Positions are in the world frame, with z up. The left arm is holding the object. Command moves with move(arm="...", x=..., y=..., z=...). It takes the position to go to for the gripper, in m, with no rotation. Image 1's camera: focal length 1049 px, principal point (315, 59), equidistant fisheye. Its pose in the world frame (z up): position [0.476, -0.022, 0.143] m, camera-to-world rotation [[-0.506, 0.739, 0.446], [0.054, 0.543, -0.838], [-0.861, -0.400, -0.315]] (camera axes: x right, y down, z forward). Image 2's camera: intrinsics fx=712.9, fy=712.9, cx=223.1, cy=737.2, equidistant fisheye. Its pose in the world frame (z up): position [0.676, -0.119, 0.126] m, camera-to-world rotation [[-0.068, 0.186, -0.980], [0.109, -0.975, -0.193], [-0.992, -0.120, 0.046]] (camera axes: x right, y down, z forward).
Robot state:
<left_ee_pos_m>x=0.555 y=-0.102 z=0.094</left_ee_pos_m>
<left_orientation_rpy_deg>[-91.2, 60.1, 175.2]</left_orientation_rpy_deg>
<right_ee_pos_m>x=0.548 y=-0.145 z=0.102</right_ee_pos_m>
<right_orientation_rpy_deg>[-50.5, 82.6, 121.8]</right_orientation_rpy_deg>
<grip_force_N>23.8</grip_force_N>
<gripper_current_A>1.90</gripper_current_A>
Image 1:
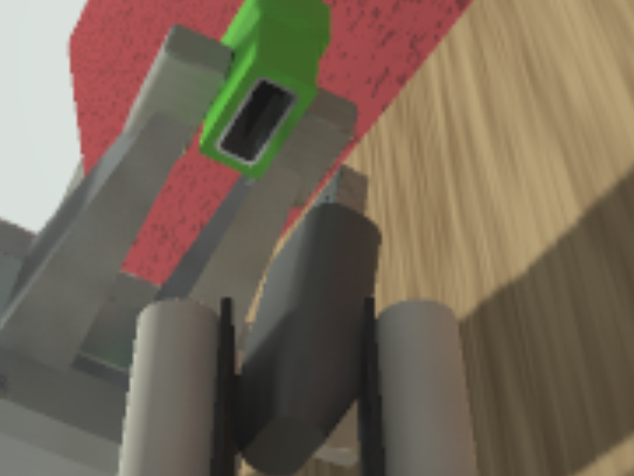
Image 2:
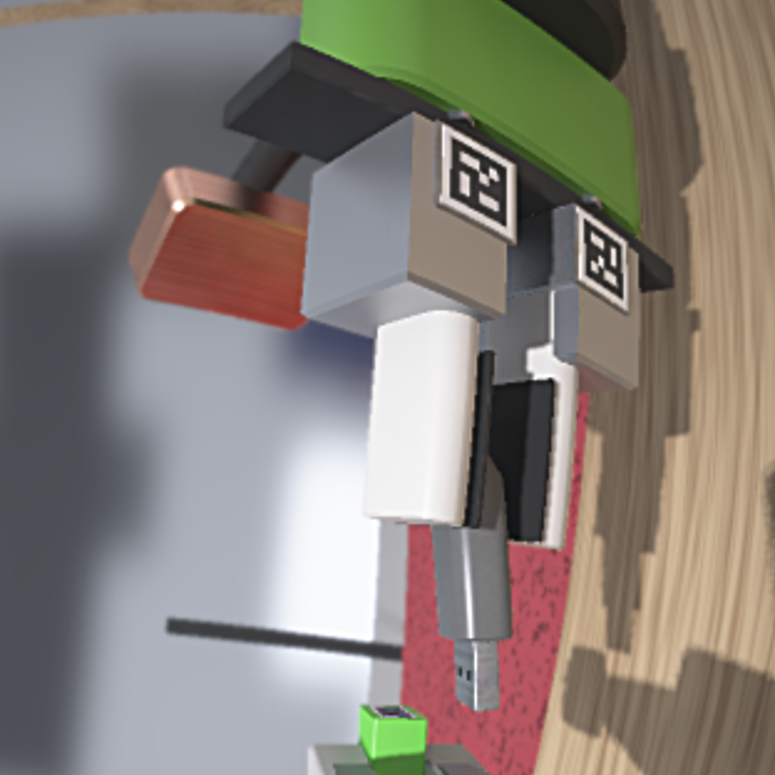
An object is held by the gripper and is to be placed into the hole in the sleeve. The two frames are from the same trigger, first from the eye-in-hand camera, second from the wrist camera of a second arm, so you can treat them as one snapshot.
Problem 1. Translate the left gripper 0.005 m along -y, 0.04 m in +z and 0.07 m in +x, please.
move(arm="left", x=0.625, y=-0.107, z=0.134)
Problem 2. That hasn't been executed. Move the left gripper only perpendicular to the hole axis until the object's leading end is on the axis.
move(arm="left", x=0.551, y=-0.104, z=0.109)
